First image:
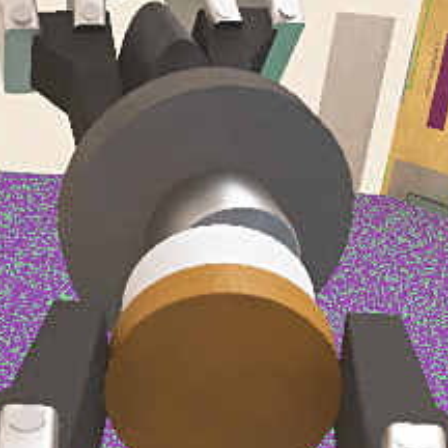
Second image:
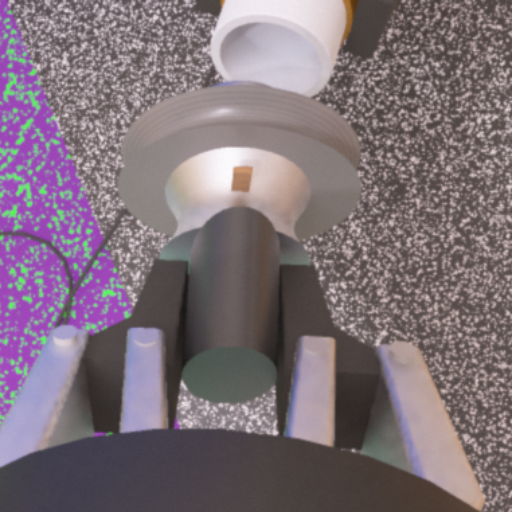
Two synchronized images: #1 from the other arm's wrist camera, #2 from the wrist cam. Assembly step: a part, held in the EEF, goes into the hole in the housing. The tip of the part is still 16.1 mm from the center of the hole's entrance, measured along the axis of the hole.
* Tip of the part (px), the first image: [232, 270]
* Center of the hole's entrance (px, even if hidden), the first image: [218, 311]
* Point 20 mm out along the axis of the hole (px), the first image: [215, 255]
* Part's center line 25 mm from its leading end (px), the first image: [198, 209]
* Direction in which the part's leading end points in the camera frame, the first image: [0.21, 0.60, -0.77]
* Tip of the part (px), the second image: [240, 113]
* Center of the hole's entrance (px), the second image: [269, 62]
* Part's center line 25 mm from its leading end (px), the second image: [236, 201]
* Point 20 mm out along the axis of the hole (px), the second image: [248, 127]
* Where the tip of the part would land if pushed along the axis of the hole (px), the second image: [257, 62]
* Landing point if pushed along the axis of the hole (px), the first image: [236, 316]

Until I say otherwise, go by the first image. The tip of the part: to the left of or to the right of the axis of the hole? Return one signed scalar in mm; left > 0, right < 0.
-2.9

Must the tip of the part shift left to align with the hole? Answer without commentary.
Yes

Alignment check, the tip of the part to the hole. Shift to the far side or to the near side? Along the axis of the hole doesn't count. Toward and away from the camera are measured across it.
Near side

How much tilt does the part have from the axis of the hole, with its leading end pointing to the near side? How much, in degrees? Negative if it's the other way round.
-3

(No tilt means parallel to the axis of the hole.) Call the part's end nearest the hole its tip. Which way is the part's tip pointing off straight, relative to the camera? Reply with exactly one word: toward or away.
away

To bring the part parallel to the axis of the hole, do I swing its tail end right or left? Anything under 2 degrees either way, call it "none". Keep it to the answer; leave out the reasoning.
Right

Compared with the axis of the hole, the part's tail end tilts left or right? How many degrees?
13 degrees left

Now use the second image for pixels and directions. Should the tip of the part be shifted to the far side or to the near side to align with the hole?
Near side

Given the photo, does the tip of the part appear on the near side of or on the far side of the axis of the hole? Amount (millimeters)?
1.4 mm to the far side
